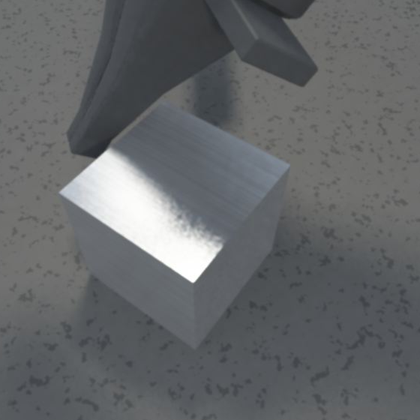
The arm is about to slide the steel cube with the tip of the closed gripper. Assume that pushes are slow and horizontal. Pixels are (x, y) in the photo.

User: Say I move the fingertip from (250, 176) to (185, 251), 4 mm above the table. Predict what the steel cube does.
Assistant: It slides along with almost no turn.
